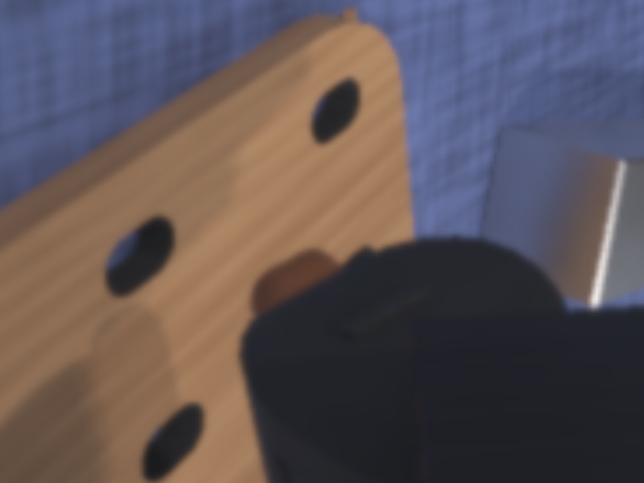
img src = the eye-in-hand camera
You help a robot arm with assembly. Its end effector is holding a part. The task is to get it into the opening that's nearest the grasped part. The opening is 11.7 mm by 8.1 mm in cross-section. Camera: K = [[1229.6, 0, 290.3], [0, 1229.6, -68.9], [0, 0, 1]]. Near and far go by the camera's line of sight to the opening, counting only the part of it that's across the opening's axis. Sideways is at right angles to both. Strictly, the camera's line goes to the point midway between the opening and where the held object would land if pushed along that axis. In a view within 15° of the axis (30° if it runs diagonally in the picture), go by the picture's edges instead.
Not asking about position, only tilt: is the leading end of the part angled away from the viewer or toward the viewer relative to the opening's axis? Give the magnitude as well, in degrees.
14° away
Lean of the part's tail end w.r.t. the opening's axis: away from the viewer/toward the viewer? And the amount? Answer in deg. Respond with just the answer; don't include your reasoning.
14° toward
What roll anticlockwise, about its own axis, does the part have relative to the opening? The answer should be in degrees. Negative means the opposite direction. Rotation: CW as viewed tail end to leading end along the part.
3
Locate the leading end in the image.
(290, 284)
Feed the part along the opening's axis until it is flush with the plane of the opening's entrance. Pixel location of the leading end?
(121, 209)
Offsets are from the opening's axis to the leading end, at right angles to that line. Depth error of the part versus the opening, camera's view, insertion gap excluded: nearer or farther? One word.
nearer
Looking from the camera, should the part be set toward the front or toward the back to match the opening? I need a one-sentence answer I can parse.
It should be set toward the back.
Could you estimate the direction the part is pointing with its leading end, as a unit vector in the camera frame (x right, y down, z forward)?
[-0.53, -0.24, 0.81]
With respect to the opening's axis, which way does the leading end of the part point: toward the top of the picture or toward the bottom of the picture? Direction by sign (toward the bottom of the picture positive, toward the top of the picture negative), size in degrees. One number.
-13
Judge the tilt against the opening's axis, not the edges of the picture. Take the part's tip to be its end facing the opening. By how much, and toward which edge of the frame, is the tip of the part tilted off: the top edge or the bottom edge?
13° toward the top edge
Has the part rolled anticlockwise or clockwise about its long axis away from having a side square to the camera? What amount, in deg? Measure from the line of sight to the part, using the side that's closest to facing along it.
29° clockwise
